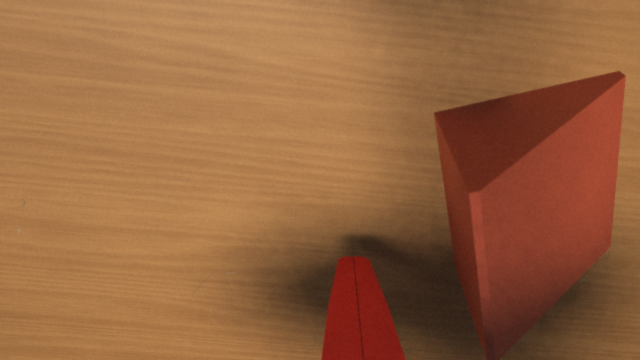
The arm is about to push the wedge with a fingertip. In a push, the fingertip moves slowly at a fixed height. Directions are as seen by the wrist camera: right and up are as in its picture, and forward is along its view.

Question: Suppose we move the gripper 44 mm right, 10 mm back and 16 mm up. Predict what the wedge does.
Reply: It slides along with almost no turn.

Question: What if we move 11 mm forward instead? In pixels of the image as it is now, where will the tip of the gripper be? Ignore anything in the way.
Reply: (350, 256)
